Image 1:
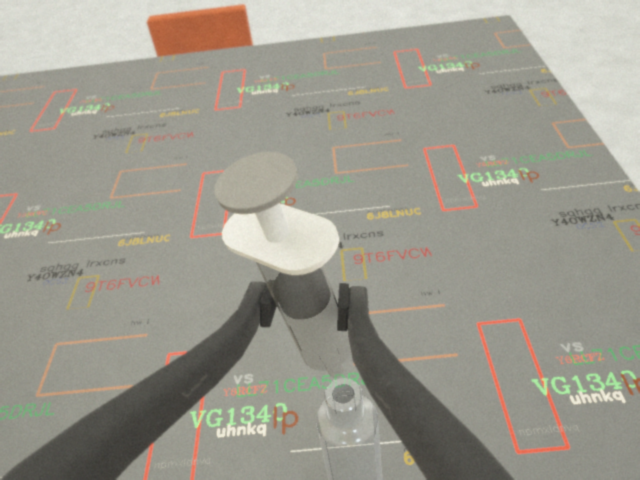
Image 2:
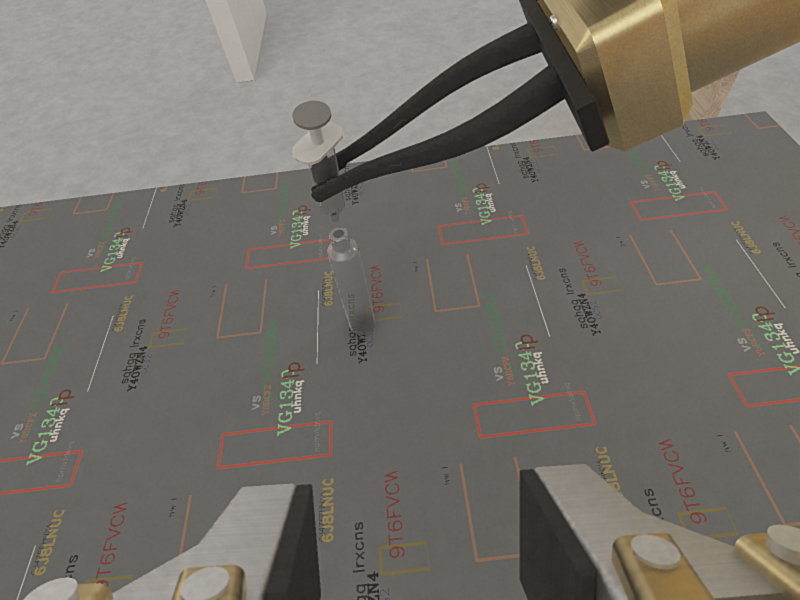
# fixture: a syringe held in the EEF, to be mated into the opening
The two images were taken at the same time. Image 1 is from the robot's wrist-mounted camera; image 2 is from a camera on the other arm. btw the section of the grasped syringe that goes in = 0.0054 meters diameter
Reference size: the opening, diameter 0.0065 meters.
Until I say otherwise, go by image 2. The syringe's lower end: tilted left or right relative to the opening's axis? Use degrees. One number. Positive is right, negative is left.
-1
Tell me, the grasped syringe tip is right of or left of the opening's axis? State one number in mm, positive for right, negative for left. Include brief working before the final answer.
Lower end at [335, 219], opening at [338, 233]
Gap along the axis ≈ 12.2 mm
Pushed straight in, it lands at [339, 234]
Its miss has a component of 0.7 px right
Scale that way ≈ 1.76 px/mm
Offset = 0.7 / 1.76 = 0.4 mm
Answer: +0.4
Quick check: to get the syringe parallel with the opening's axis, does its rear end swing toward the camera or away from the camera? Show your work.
Lower end at [335, 219]
50 mm back along its center line: [319, 150]
If it were straight, that would be at [314, 140]
The difference has a component of 9.1 px toward the camera
At about 1.28 px/mm, that's 9.1 / 1.28 = 7.1 mm
Its rear end leans asin(7.1 / 50) = 8° that way, so its lower end points away from the camera
Answer: Away
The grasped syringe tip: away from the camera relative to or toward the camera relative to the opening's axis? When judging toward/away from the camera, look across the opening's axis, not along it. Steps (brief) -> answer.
Image 2: lower end at [335, 219], opening at [338, 233]
Image 1: lower end at [336, 371], opening at [343, 393]
Let g be the gap along the axis, d the offset away from image 2's camera, and s the offset to the right in image 2
s ≈ 0.4 mm
In image 2 it looks 8.0 mm out along the axis: 0.72 g + 0.69 d = 8.0
In image 1 it looks -1.1 mm across the axis (right is positive): 0.99 d + 0.11 s = -1.1
Solving: g = 12.2 mm, d = -1.2 mm
Answer: Toward
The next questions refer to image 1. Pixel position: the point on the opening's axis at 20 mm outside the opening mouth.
[337, 352]
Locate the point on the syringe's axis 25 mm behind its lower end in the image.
[313, 317]
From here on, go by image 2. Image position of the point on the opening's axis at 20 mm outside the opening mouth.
[331, 207]
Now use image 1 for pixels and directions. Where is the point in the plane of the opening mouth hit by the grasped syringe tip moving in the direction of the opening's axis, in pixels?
[339, 395]
